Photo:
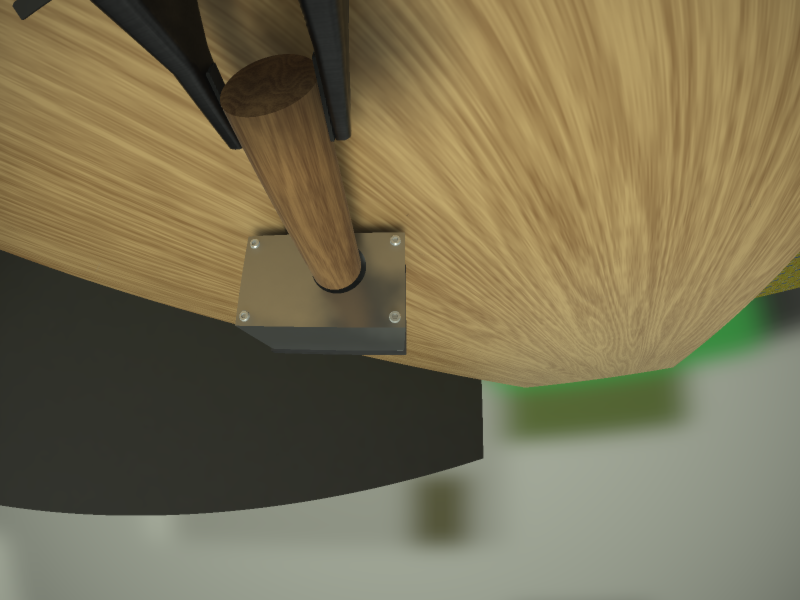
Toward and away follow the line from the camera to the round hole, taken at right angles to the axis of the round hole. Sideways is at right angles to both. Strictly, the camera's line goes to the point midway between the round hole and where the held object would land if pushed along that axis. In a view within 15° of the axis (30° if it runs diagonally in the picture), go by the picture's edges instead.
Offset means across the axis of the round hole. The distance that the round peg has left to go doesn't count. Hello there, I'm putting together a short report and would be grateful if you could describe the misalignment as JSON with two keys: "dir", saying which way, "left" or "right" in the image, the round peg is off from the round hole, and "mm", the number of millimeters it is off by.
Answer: {"dir": "left", "mm": 1}
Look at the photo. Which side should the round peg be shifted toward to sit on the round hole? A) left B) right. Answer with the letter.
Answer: B
